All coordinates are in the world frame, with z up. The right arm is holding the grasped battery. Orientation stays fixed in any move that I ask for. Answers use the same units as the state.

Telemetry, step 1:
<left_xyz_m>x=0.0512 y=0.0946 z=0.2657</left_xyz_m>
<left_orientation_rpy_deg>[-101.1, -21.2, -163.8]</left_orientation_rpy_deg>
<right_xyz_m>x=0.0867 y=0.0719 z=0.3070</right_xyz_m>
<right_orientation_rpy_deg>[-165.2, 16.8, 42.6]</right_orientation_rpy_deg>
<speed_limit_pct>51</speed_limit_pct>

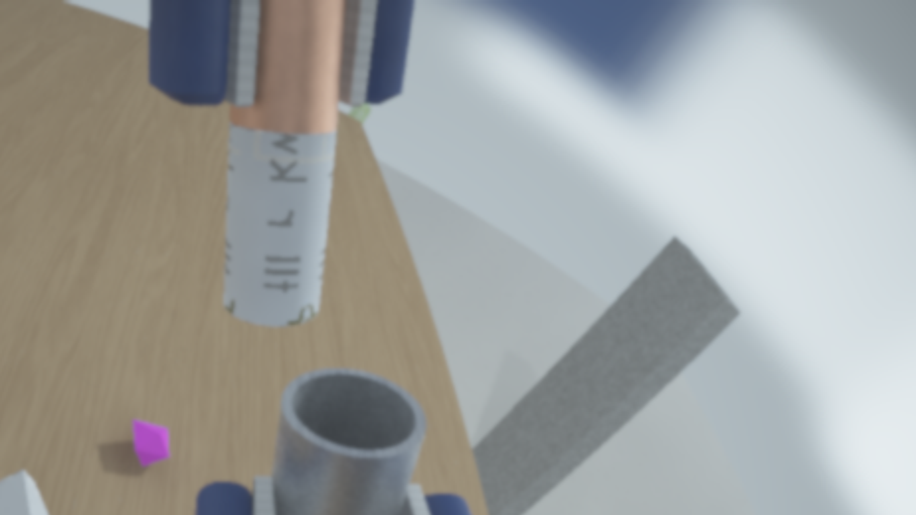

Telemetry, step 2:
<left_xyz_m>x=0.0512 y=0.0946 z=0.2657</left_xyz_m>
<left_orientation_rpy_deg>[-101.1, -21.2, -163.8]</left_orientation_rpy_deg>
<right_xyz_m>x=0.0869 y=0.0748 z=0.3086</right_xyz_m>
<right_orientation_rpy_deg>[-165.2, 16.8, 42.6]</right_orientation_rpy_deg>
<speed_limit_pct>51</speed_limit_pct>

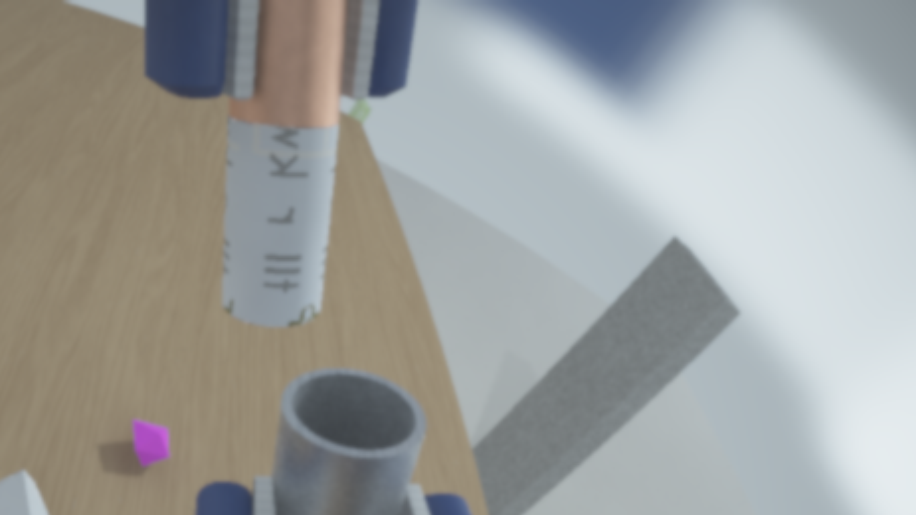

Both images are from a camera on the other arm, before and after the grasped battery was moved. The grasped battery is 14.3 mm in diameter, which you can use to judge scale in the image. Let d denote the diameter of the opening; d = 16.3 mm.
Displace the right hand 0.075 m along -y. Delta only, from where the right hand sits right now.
x=0.0000 y=-0.0750 z=0.0000

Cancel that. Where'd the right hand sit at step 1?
x=0.0867 y=0.0719 z=0.3070
